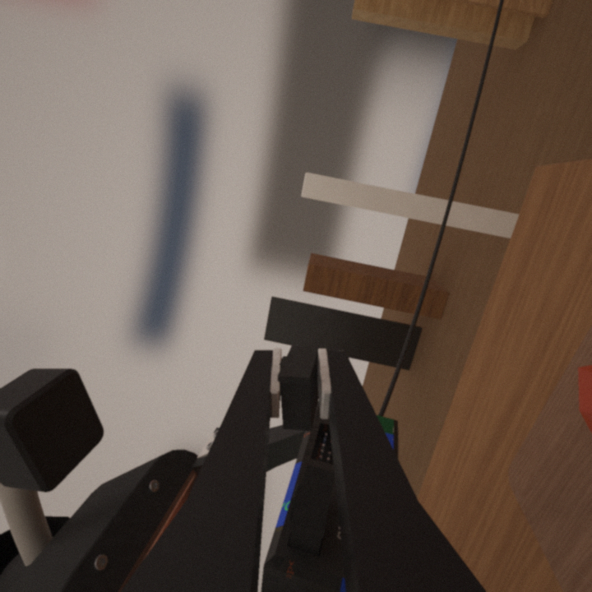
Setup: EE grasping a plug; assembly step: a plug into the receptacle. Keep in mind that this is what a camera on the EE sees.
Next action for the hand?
Swing the plug's tail end 9° right and 6° toward the camera, pivoting on its leading end. Twist it 3° clockwise, as seen from its tail end. Move the plug 9 mm right and 13 mm away from the camera. Then push it straight in.
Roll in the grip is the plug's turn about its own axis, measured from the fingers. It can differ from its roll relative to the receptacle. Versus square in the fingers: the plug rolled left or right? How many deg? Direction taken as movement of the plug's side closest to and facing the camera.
left, 11°
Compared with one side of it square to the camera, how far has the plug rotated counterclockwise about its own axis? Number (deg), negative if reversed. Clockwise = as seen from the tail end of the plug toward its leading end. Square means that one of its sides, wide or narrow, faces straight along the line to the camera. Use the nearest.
-12
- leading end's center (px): [302, 412]
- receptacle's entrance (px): [327, 442]
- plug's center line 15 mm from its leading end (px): [299, 364]
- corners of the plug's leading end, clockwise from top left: [294, 396], [319, 397], [311, 432], [282, 429]
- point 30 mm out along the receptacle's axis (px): [341, 369]
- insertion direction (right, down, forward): [-0.10, 0.90, 0.43]
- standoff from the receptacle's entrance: 22 mm
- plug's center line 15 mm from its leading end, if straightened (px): [308, 368]
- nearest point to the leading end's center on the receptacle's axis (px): [337, 390]
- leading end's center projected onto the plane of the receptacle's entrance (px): [294, 468]
